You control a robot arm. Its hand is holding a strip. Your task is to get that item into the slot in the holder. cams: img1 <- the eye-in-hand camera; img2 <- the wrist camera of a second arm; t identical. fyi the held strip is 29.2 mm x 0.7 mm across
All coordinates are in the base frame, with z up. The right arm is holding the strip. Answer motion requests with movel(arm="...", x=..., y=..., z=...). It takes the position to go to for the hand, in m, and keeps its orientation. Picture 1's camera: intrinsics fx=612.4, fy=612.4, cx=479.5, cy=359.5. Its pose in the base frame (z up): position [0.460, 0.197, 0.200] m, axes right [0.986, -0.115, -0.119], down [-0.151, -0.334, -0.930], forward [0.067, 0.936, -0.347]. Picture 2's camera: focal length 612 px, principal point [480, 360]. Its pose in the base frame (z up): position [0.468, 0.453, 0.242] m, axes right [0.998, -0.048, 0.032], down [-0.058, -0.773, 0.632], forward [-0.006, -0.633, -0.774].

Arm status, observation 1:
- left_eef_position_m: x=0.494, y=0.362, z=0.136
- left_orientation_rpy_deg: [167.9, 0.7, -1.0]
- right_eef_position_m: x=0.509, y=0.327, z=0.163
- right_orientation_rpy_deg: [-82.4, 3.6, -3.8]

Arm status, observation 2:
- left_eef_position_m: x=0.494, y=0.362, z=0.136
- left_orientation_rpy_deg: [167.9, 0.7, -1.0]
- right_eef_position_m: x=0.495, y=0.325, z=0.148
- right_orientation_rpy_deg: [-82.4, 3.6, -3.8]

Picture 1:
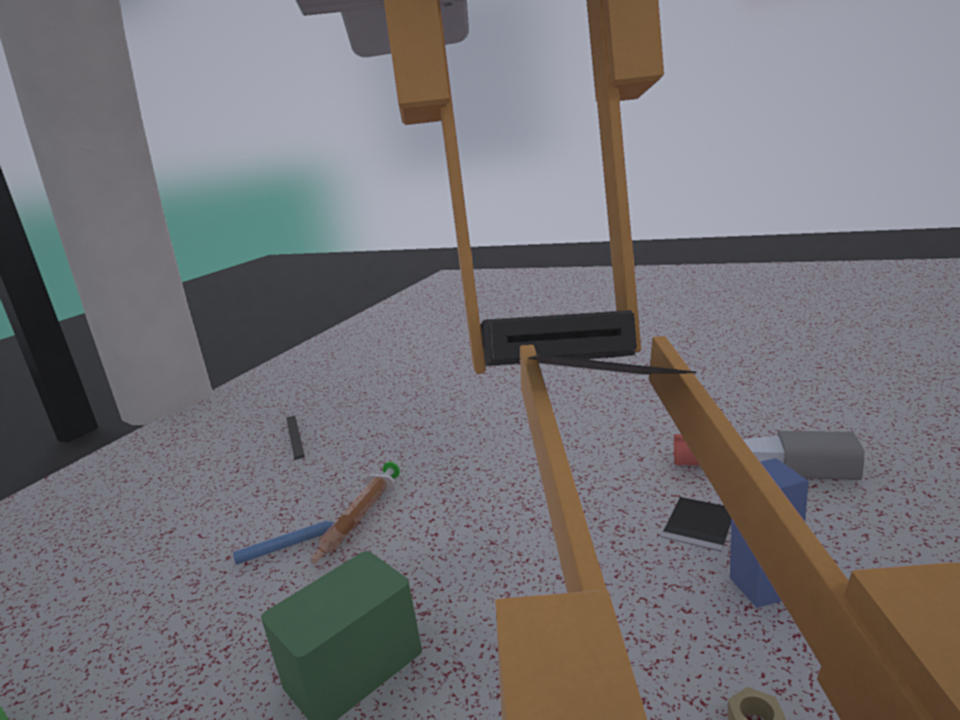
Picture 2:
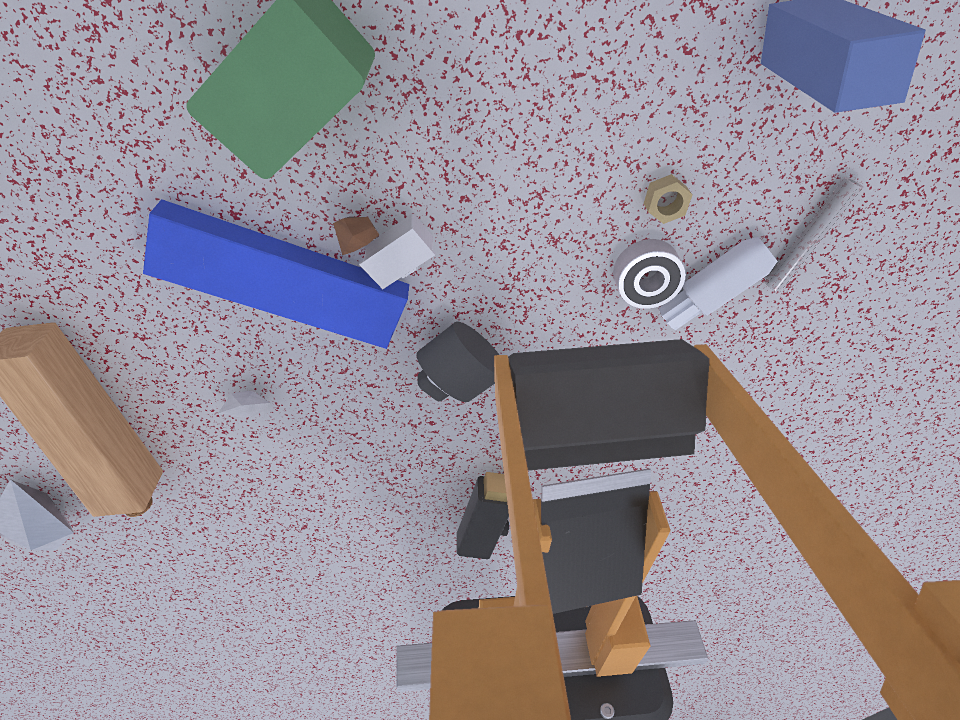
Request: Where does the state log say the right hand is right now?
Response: x=0.495, y=0.325, z=0.148

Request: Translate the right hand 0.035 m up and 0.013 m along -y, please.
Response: movel(arm="right", x=0.495, y=0.312, z=0.183)

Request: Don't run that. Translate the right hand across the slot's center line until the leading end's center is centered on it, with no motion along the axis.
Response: movel(arm="right", x=0.495, y=0.328, z=0.156)

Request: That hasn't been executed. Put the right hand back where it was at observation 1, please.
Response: movel(arm="right", x=0.509, y=0.327, z=0.163)
